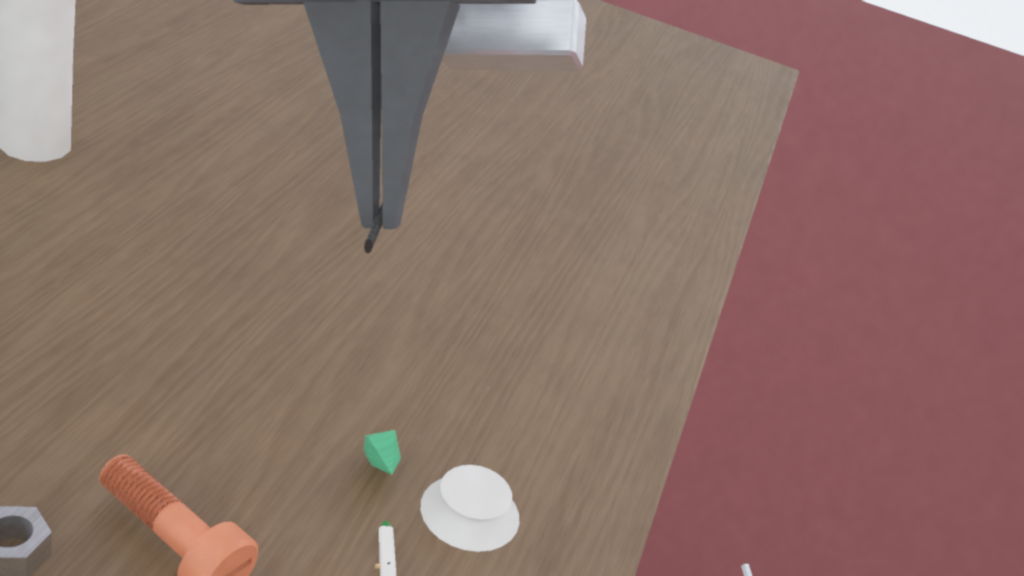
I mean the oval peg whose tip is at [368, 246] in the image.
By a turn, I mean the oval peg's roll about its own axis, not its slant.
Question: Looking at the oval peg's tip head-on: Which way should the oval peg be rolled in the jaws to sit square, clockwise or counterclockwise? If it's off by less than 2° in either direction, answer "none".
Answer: Counterclockwise
